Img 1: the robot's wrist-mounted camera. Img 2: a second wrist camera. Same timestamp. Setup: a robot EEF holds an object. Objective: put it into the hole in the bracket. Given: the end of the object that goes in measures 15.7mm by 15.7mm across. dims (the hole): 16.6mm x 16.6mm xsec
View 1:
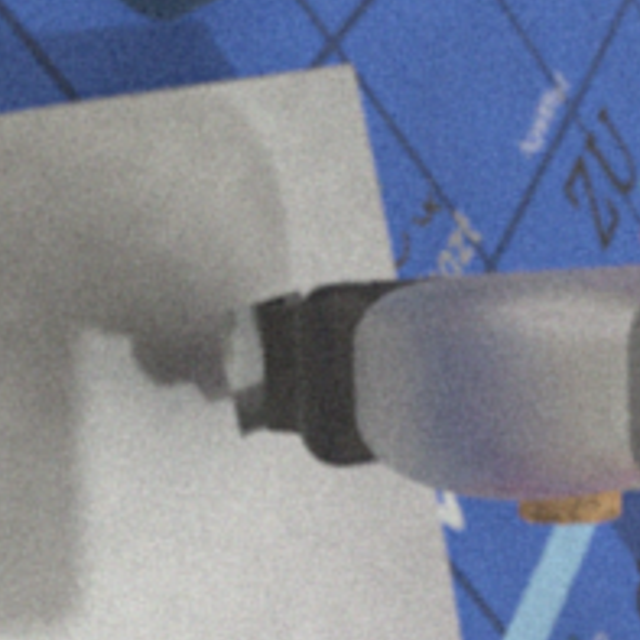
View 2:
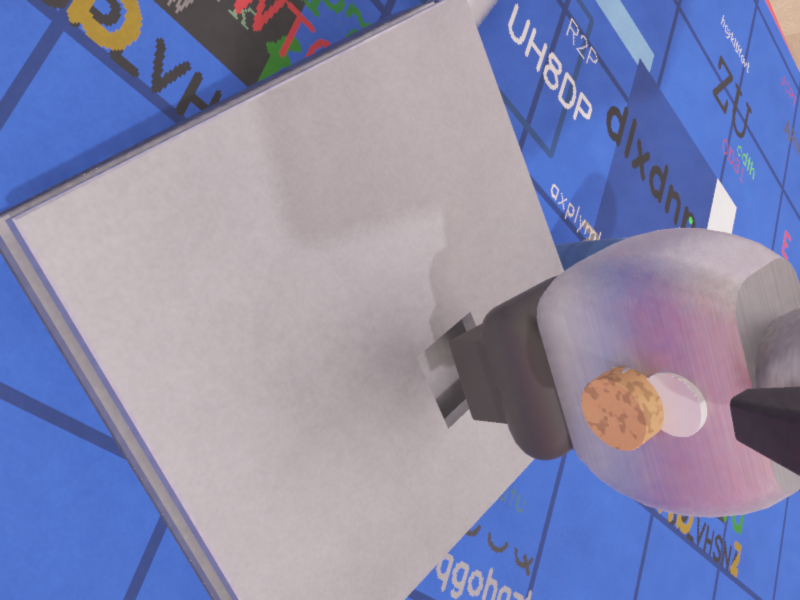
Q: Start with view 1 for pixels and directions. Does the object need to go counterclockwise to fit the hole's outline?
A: Yes
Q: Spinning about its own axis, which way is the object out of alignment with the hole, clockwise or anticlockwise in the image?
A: It's out clockwise.
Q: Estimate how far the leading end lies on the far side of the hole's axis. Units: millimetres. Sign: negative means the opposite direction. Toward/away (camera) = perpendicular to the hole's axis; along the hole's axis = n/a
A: -2.0
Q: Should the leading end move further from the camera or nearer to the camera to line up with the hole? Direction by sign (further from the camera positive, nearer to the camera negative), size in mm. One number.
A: 2.0
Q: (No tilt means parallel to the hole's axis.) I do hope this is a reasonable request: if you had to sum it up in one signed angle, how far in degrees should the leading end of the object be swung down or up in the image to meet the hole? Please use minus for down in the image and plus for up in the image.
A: -3°
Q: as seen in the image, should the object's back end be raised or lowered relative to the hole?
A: it should be raised.
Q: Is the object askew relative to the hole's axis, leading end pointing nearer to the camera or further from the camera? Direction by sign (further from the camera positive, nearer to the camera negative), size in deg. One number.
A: 4
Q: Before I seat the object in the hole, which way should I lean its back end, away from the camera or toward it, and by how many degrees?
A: Away from the camera, by 4 degrees.
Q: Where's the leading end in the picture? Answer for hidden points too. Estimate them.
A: [306, 364]
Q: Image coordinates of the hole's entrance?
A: [271, 362]
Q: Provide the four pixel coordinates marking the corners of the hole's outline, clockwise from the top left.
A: [214, 315], [300, 288], [323, 404], [240, 438]
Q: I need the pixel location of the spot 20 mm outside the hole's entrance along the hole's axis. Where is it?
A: [384, 356]
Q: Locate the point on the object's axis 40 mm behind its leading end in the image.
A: [559, 372]
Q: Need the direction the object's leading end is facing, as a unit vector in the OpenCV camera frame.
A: [-0.60, 0.03, 0.80]
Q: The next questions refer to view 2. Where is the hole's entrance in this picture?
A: [459, 369]
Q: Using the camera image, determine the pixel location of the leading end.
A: [487, 363]
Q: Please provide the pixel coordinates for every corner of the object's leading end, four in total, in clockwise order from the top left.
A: [448, 342], [503, 312], [524, 383], [471, 416]
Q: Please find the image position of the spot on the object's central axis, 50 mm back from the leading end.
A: [728, 373]
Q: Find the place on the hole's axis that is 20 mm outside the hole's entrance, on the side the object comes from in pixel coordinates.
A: [538, 377]
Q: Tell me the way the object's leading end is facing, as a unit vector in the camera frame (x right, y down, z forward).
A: [-0.60, 0.03, 0.80]
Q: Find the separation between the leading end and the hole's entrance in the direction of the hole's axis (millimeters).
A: 8.5 mm
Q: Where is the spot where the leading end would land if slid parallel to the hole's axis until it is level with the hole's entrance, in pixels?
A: [455, 360]
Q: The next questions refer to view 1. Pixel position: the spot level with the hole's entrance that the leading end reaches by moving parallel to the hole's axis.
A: [260, 365]
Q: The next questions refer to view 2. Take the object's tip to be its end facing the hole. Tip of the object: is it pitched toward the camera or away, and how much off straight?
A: Away, 4°
